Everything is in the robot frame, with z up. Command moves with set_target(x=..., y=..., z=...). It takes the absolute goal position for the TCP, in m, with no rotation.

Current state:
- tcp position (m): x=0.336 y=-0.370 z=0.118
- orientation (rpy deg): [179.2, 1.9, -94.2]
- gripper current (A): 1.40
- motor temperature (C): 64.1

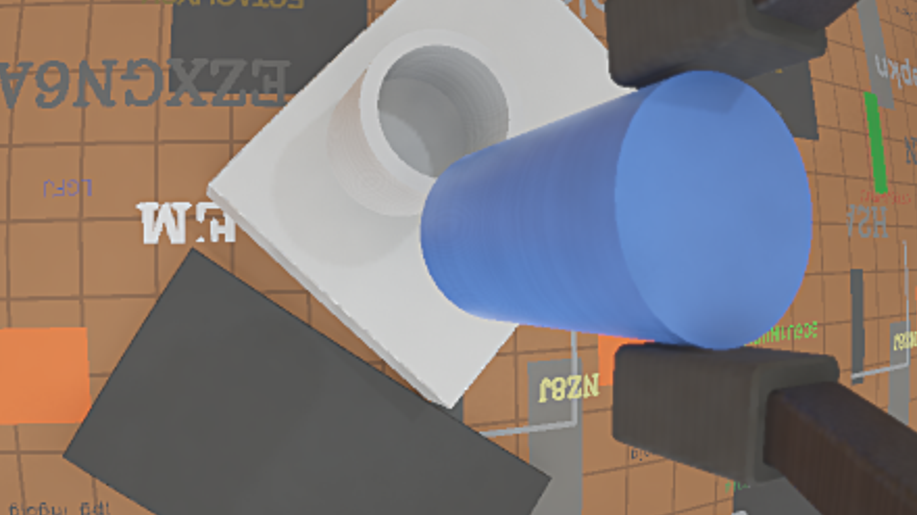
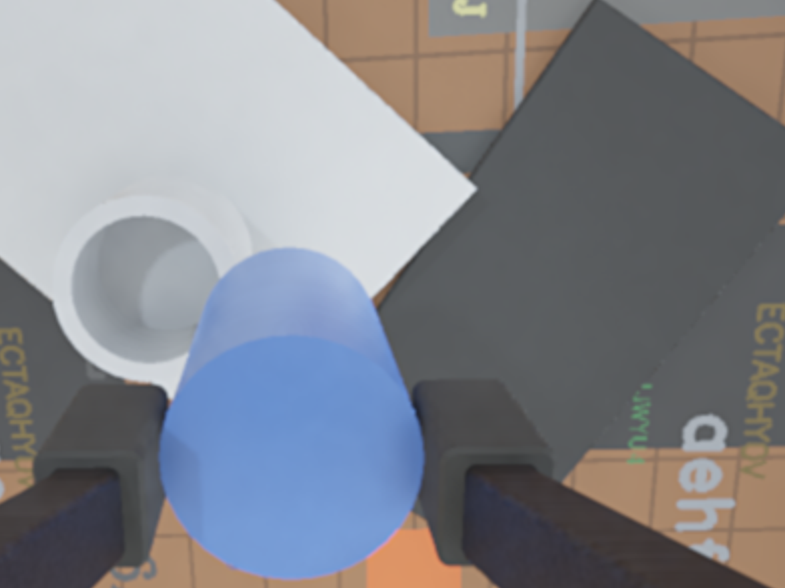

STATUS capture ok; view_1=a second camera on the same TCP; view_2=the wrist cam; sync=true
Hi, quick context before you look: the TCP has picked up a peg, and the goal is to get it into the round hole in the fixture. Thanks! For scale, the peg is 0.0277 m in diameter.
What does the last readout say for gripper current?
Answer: 1.40 A
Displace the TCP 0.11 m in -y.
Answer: set_target(x=0.336, y=-0.480, z=0.118)
